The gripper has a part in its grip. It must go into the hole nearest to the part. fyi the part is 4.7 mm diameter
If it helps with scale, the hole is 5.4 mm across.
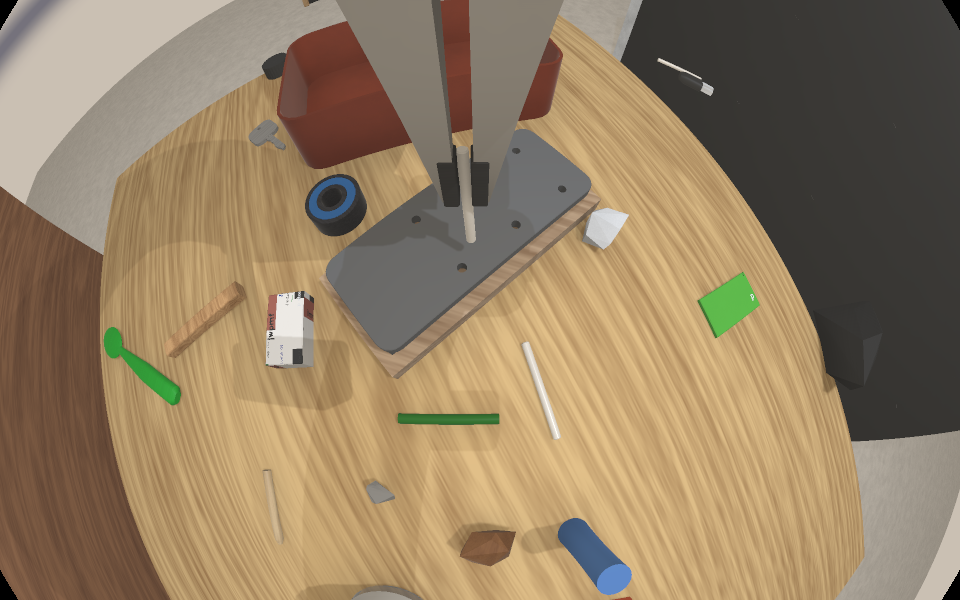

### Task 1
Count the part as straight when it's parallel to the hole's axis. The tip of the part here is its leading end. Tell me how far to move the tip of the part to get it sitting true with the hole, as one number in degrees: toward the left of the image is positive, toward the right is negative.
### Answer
3°
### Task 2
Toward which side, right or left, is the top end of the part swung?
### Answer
left
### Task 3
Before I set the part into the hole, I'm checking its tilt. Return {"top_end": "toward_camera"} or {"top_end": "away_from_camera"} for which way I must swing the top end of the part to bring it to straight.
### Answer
{"top_end": "toward_camera"}
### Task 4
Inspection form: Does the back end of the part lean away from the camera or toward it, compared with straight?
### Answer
The back end leans 7° away from the camera.
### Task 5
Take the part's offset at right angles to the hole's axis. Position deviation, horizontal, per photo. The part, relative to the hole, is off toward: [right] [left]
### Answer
Right
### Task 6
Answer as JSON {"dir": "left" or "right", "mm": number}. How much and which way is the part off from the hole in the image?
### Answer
{"dir": "right", "mm": 5}
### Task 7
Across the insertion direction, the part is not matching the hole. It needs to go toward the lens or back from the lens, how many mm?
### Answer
Toward the lens, 9 mm.
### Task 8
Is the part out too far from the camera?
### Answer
Yes
